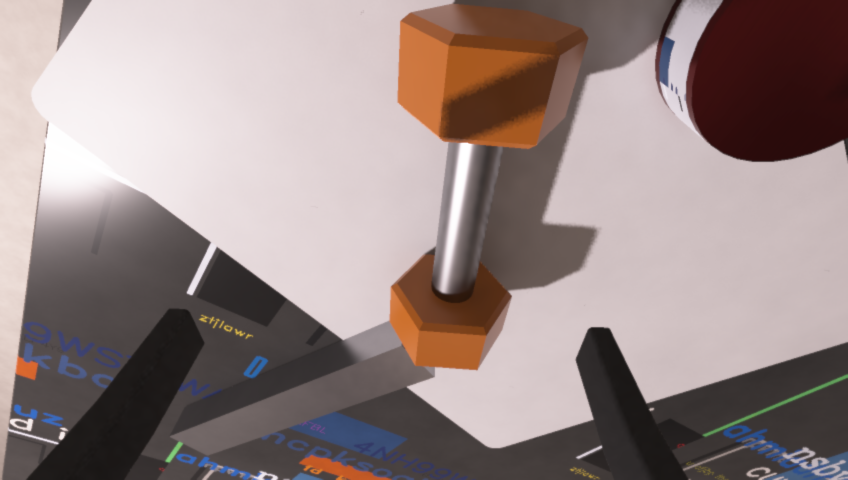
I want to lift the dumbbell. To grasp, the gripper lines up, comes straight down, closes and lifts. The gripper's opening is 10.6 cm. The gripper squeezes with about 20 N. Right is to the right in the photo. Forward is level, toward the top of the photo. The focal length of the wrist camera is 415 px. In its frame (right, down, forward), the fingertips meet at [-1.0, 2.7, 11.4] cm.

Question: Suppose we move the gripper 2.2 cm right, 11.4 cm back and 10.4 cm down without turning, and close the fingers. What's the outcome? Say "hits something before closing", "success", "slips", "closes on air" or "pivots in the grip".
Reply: slips

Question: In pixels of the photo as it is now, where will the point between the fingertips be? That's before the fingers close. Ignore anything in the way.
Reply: [448, 322]

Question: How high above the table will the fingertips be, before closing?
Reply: 2.2 cm

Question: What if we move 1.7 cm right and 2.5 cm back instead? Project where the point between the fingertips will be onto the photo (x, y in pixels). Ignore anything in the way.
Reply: [448, 389]

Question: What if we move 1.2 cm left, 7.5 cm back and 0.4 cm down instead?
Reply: [368, 448]

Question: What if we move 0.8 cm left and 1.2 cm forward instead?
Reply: [355, 305]
